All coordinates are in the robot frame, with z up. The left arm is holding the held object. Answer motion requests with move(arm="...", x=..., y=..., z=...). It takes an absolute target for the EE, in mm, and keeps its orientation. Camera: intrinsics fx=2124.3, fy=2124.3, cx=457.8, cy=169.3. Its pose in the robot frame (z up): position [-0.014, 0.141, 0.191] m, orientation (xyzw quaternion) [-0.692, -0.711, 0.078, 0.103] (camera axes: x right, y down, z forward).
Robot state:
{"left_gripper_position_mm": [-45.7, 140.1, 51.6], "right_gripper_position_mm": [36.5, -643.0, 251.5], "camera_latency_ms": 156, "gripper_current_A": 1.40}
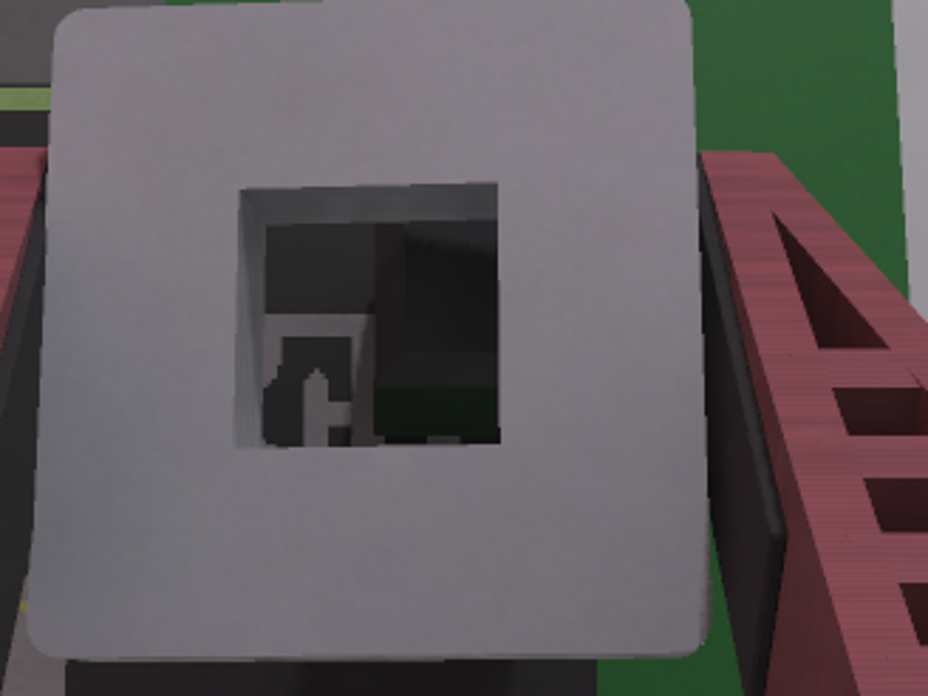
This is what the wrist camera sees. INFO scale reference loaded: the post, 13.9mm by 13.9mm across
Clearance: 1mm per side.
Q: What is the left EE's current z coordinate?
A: 51.6

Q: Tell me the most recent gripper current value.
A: 1.40 A

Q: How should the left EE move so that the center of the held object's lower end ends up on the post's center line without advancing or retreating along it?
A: move(arm="left", x=-51.4, y=146.1, z=51.6)
